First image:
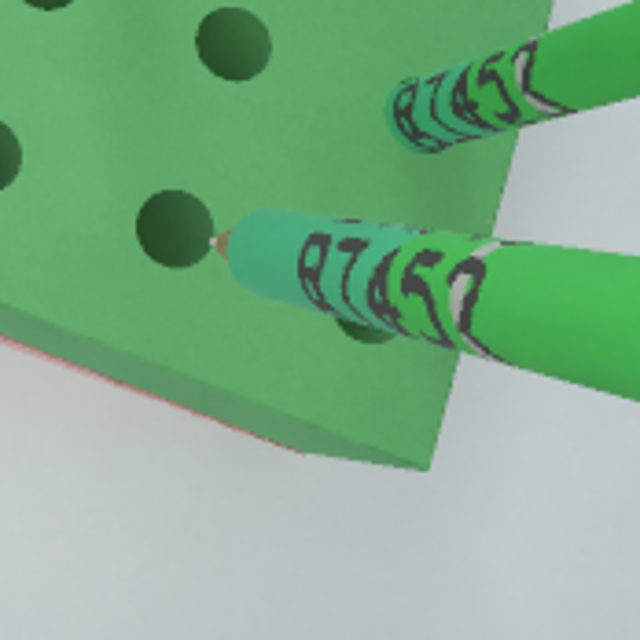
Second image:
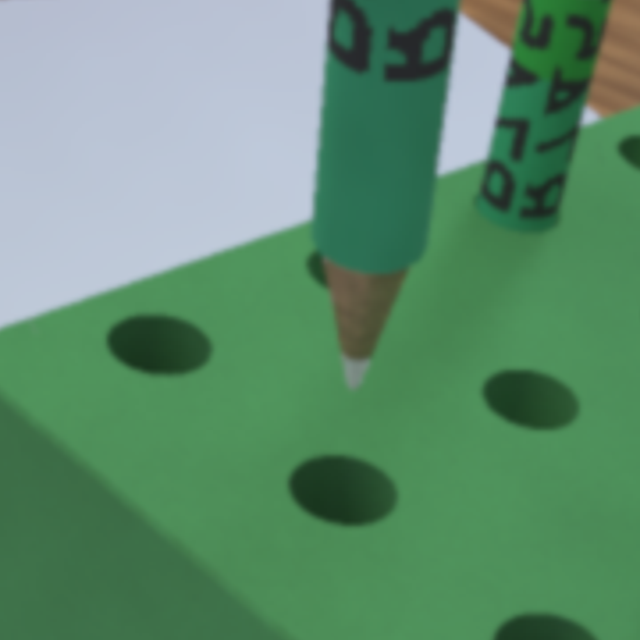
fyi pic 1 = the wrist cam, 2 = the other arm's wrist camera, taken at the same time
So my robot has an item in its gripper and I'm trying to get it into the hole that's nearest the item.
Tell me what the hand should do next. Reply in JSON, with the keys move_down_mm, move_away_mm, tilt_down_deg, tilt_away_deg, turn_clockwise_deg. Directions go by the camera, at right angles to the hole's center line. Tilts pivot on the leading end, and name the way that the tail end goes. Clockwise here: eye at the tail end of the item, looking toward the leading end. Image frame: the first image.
{"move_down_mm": -2.5, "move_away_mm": 0.7, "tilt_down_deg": -8, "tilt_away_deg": 3, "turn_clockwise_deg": 0}
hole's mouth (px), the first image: (175, 228)
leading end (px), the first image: (214, 241)
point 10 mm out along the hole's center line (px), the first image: (202, 222)
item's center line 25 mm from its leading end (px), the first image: (301, 259)
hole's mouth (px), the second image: (343, 489)
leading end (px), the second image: (353, 385)
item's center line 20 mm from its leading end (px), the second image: (372, 206)
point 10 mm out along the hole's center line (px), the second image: (360, 404)
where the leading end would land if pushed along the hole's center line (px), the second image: (330, 504)
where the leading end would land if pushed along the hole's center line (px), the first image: (175, 249)
